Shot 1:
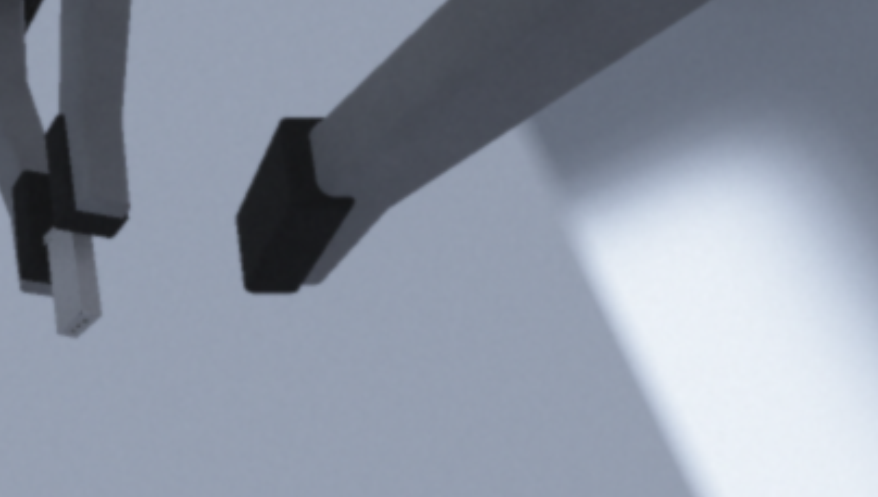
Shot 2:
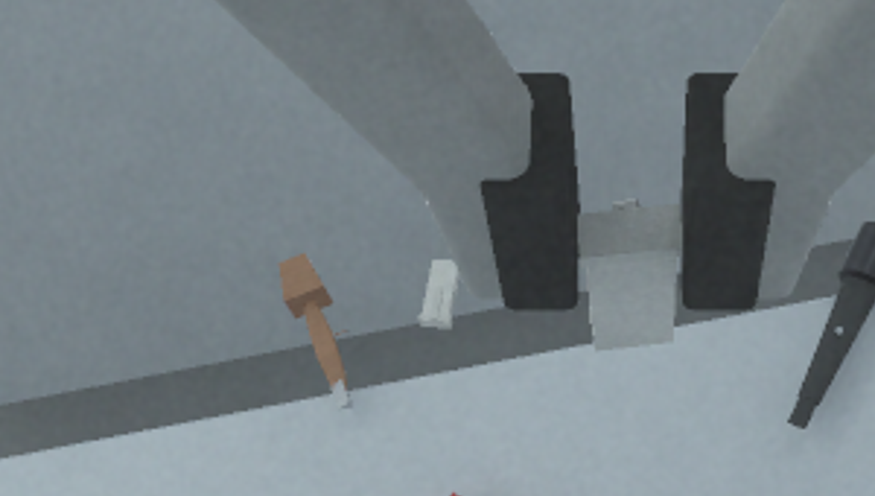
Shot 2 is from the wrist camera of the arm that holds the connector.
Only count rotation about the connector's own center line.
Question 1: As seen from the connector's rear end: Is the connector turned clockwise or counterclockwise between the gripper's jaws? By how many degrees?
counterclockwise, 7°
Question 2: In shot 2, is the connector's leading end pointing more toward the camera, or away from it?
away
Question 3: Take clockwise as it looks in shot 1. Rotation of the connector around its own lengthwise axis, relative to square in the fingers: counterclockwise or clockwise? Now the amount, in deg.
clockwise, 7°
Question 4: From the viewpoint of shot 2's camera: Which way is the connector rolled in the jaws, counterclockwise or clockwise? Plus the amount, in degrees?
counterclockwise, 7°
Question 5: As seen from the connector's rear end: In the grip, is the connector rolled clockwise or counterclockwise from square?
counterclockwise
